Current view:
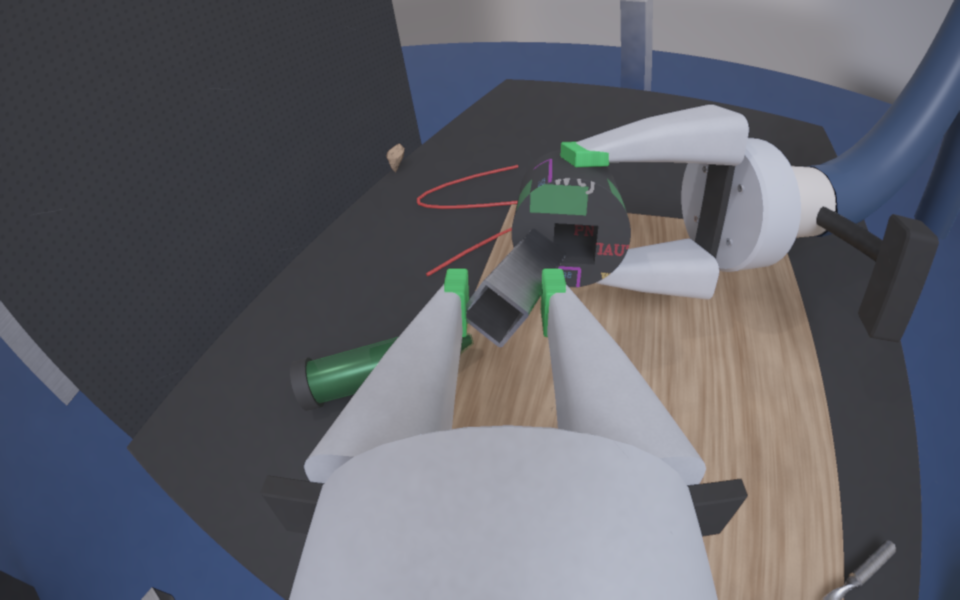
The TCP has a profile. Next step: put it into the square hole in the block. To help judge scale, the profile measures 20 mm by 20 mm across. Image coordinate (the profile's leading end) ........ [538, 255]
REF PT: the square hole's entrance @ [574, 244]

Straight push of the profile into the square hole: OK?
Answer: No. Tilt the profile's back end 13° right and 6° to the far side, pivoting on its tip. Twist it 31° counterclockwise, as seen from its back end. Shift the profile 17.1 mm right and 4.8 mm to the near side. Then slide it straight in.
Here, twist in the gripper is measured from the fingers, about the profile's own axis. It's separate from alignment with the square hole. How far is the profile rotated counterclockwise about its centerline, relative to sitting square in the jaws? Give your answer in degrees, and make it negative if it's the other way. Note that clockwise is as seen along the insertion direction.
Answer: -33
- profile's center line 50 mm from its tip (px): [501, 303]
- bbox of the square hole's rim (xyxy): [552, 223, 598, 264]
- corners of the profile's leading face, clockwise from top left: [533, 227], [567, 253], [543, 283], [510, 257]
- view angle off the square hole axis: 26°
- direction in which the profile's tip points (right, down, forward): [0.38, -0.44, 0.81]
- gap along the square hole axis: 3.1 mm
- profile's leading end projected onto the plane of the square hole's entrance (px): [538, 252]
